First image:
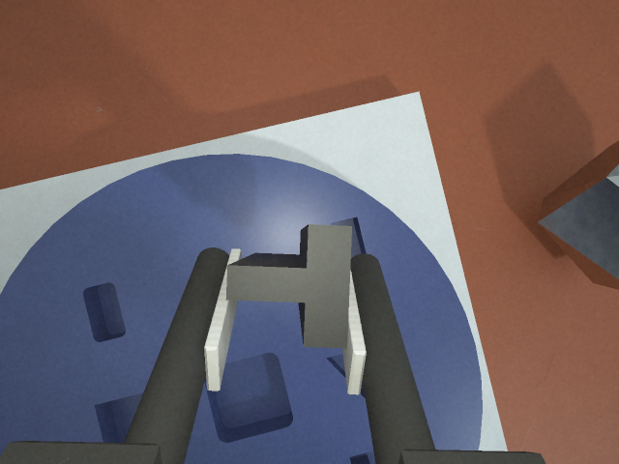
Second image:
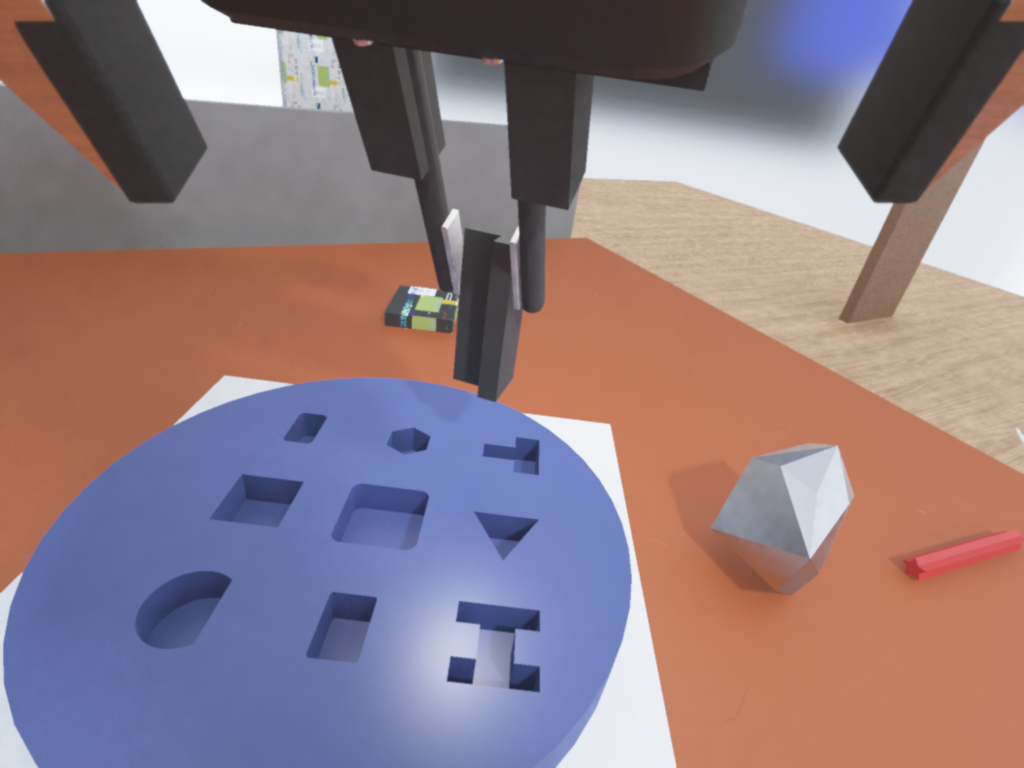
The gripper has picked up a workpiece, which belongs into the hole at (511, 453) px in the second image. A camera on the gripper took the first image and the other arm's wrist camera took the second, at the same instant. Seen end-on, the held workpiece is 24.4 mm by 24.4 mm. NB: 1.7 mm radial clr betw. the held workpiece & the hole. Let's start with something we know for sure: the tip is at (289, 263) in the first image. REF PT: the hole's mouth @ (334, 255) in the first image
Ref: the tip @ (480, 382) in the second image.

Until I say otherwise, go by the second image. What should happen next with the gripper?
Turn the workpiece 16° anticlockwise, as seen from its tail end. Move the workpiece 19.1 mm to the right and 3.1 mm toward the viewer. Then slide it straight in.

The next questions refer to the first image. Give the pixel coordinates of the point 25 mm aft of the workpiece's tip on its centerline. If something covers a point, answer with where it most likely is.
(289, 268)

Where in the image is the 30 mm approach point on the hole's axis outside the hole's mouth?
(341, 258)

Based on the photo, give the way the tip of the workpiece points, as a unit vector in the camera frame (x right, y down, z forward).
[-0.04, 0.01, 1.00]

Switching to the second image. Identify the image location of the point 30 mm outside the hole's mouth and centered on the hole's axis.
(519, 402)

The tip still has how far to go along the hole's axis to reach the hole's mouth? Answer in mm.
36.2 mm

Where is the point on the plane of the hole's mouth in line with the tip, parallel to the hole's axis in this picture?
(473, 444)

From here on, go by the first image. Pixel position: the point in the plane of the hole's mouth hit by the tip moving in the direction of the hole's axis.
(289, 258)
